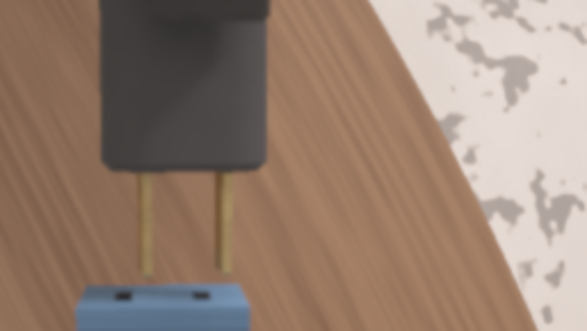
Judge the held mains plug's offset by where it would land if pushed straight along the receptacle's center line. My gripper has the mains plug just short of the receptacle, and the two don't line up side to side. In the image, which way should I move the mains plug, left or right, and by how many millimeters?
Left, 3.6 mm
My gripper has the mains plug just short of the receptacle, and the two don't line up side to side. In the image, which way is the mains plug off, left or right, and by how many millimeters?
Right, 3.6 mm
